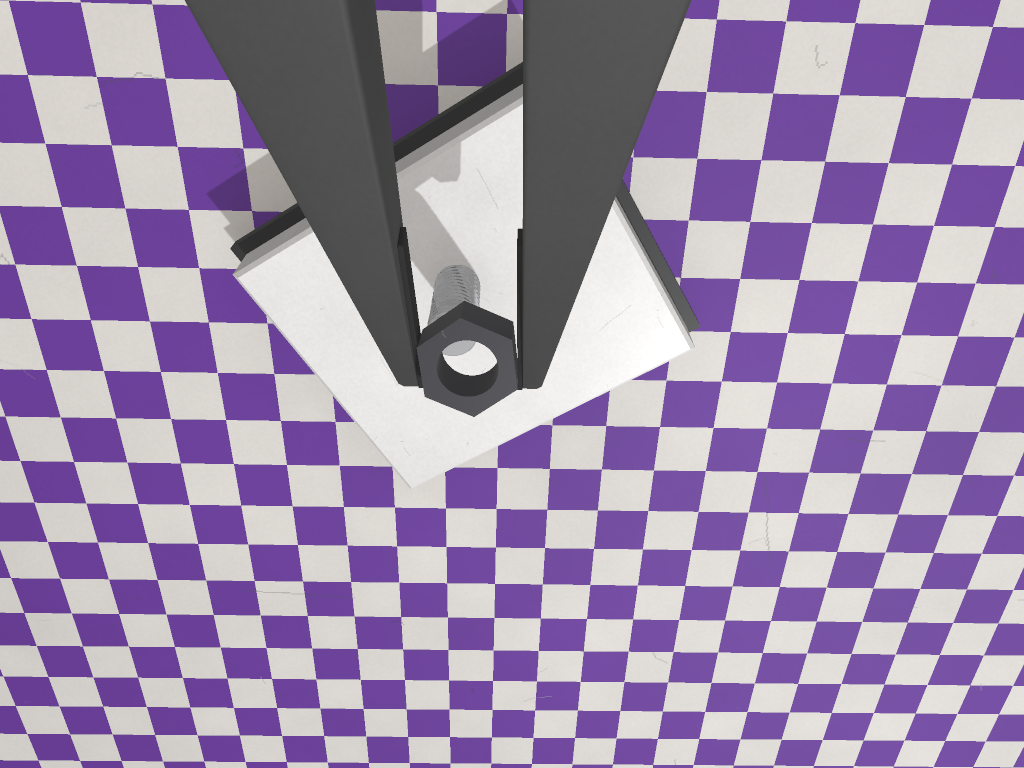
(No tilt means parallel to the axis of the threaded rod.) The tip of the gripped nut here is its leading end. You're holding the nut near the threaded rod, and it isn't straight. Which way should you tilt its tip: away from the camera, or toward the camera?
toward
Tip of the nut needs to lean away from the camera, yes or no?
No
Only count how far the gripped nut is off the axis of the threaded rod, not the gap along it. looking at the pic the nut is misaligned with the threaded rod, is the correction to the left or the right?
to the left
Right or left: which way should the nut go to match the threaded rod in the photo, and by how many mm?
Left, 3.7 mm
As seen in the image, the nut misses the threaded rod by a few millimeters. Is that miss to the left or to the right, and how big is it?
To the right, 3.7 mm
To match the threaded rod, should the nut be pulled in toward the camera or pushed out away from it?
Pushed out
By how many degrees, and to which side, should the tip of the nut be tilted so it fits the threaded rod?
3° to the left
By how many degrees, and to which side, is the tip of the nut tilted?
3° to the right
